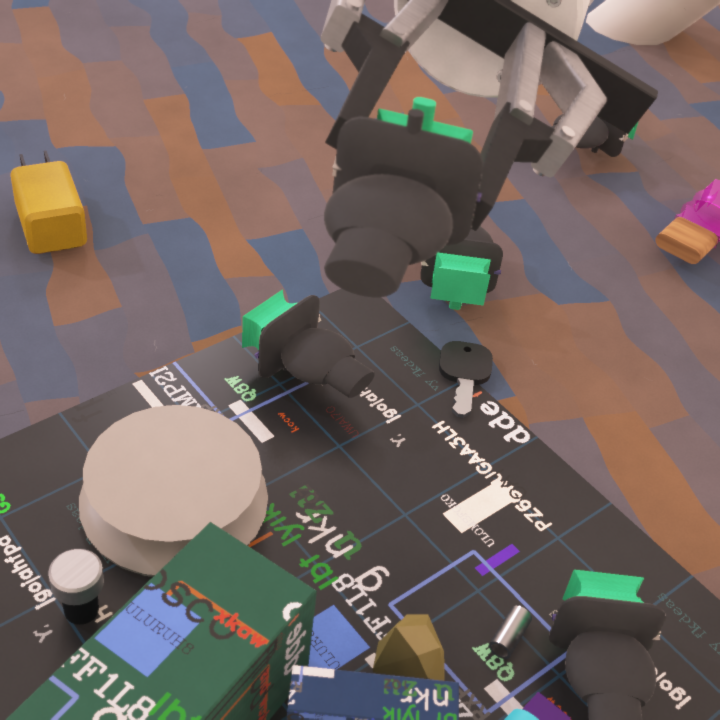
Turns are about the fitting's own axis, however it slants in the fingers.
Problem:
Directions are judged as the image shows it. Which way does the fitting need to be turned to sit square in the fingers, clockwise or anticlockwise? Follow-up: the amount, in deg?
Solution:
20.0 degrees clockwise

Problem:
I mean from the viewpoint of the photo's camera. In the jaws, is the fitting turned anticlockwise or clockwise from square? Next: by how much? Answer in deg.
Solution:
20.0 degrees anticlockwise

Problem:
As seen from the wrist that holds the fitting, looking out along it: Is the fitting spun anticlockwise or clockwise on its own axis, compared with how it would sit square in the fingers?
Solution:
clockwise

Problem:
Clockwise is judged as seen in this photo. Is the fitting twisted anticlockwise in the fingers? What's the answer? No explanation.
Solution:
yes
